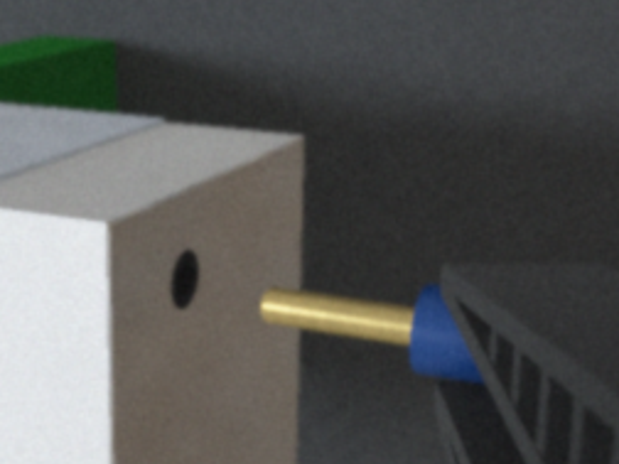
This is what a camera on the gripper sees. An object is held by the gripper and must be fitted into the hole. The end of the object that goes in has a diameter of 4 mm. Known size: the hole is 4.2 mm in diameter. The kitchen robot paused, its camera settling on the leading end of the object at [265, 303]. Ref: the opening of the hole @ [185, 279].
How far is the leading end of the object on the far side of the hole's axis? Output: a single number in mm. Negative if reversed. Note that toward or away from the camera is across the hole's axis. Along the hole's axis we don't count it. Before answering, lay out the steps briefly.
Tip at [265, 303], hole at [185, 279]
Gap along the axis ≈ 17.1 mm
Pushed straight in, it lands at [129, 282]
Its miss has a component of 54.7 px closer to the camera
Scale that way ≈ 3.83 px/mm
Offset = 54.7 / 3.83 = 14.3 mm
Answer: -14.3
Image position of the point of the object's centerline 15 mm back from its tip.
[396, 324]
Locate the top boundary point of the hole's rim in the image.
[187, 262]
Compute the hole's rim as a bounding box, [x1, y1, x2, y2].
[177, 262, 192, 296]
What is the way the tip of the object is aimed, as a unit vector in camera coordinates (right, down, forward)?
[-0.89, -0.13, 0.44]
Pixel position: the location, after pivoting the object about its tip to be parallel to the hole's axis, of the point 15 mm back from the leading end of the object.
[396, 324]
